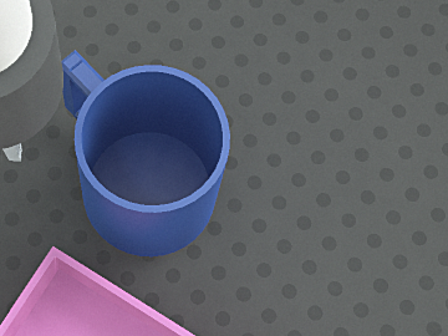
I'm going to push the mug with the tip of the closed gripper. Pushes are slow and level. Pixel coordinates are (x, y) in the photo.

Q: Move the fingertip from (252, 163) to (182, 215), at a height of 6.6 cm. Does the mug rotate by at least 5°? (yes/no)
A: yes
